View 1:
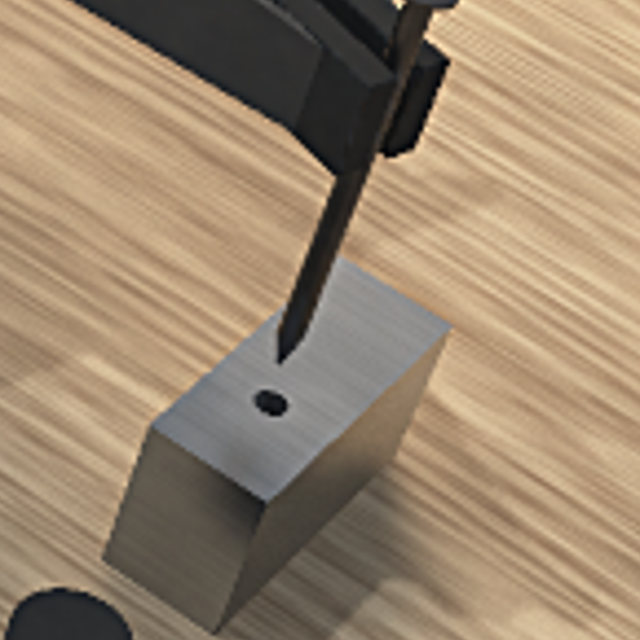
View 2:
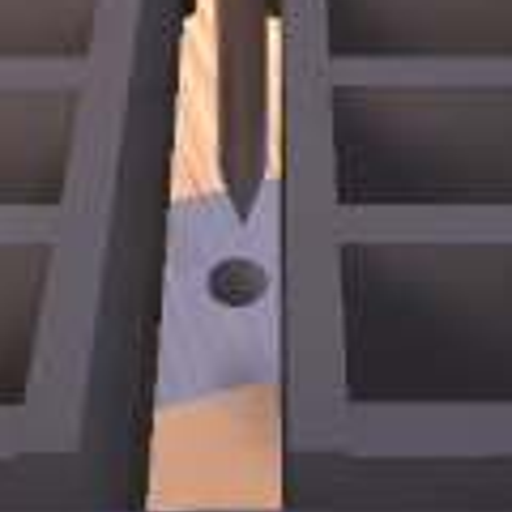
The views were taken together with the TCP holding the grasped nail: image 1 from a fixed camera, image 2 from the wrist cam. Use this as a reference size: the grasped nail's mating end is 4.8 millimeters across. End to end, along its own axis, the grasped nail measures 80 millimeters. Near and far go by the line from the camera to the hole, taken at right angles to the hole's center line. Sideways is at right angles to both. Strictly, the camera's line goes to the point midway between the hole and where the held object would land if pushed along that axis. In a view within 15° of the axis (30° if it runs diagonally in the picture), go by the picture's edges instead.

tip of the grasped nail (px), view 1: (278, 363)
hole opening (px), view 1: (270, 403)
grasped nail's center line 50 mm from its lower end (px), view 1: (368, 136)
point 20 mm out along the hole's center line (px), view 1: (304, 318)
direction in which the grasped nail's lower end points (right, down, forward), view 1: [-0.16, 0.66, 0.73]
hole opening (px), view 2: (237, 281)
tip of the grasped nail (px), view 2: (242, 221)
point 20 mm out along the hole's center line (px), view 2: (235, 122)
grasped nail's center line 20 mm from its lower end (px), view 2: (241, 53)
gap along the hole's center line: 8.8 mm
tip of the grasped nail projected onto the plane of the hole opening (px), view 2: (243, 289)
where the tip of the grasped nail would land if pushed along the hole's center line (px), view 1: (264, 400)

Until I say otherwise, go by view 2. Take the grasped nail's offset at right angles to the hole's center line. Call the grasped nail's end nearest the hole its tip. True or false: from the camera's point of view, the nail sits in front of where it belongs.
True
